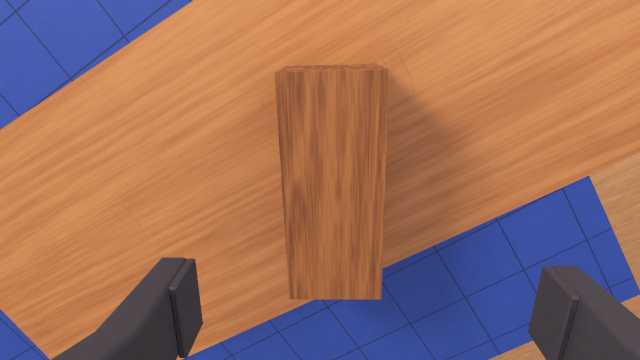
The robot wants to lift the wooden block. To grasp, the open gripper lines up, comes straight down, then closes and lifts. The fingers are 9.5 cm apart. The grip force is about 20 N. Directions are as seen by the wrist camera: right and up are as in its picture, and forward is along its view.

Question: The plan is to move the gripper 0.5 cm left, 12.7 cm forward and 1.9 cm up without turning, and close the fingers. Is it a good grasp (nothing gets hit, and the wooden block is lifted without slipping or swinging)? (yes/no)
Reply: no

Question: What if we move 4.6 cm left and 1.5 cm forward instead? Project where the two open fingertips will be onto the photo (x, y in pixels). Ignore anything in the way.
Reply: (71, 278) and (363, 284)

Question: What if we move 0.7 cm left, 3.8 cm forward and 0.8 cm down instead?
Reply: (211, 284) and (459, 289)

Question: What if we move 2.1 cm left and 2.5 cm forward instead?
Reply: (163, 271) and (434, 277)

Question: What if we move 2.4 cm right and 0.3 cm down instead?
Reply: (283, 303) and (619, 311)
